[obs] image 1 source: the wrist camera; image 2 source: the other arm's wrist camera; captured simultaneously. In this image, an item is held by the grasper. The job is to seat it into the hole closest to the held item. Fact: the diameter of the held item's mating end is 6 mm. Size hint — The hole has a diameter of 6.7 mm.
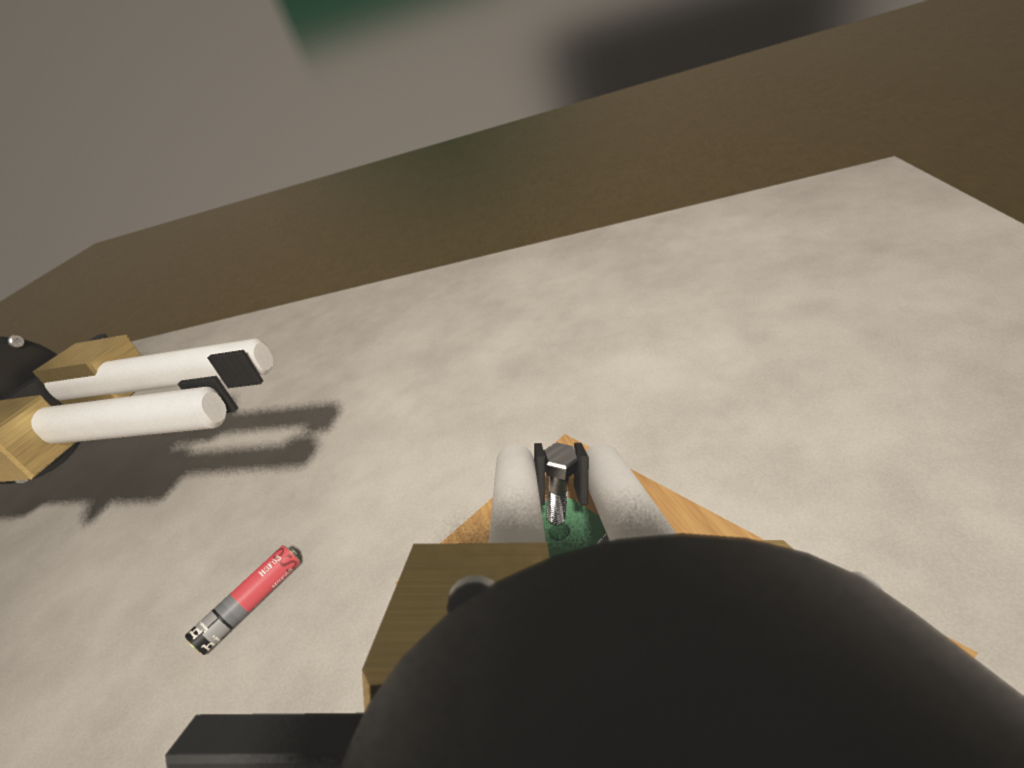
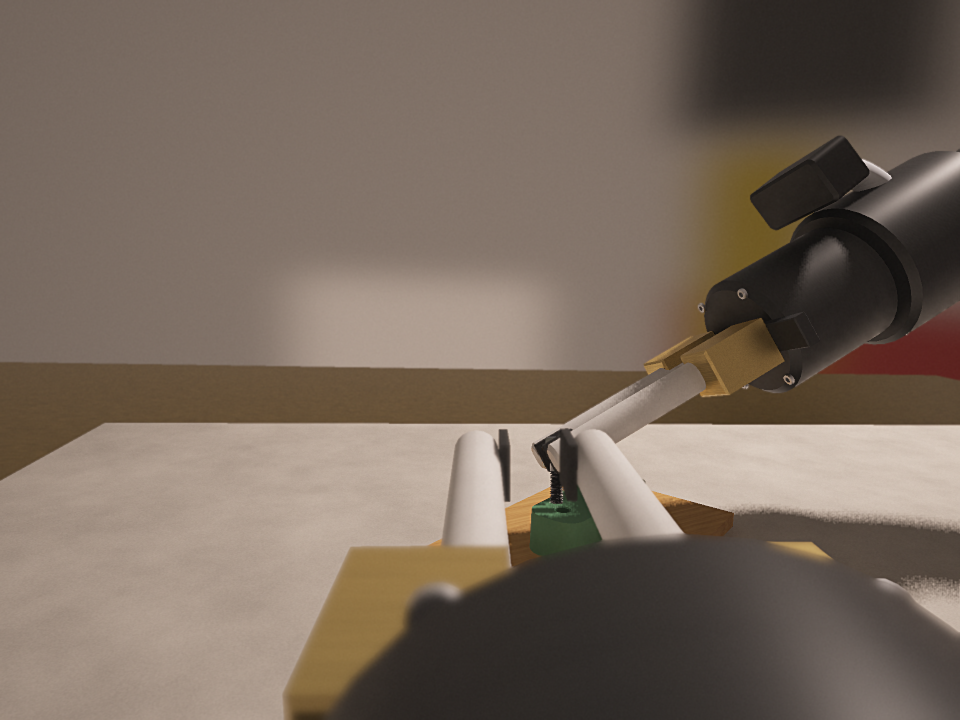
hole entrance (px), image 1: (559, 530)
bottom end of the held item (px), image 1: (556, 517)
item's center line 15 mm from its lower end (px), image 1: (558, 485)
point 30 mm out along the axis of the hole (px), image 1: (536, 465)
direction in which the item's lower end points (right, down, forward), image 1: [0.01, 0.78, 0.62]
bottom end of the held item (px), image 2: (556, 503)
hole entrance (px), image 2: (562, 509)
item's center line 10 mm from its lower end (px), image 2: (556, 479)
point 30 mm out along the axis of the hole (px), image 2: (566, 442)
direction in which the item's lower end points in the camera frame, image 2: [-0.02, 0.99, -0.10]
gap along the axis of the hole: 3.0 mm
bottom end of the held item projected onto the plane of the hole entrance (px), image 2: (556, 509)
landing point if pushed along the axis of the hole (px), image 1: (558, 523)
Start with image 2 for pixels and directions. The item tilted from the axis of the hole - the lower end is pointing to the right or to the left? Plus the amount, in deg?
3 degrees right
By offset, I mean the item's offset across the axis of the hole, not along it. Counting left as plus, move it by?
-2.7 mm
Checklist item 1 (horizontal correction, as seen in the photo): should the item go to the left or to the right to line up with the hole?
Right
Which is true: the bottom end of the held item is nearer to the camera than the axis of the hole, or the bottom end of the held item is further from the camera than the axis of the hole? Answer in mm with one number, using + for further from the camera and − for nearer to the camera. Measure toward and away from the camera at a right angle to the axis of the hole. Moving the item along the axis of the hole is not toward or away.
-0.9
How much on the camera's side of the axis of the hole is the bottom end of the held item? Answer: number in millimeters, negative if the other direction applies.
0.9
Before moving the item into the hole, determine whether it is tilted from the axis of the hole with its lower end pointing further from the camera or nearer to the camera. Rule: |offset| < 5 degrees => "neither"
nearer
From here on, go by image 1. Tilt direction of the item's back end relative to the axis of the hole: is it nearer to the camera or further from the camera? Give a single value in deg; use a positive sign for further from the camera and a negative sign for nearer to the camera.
-5
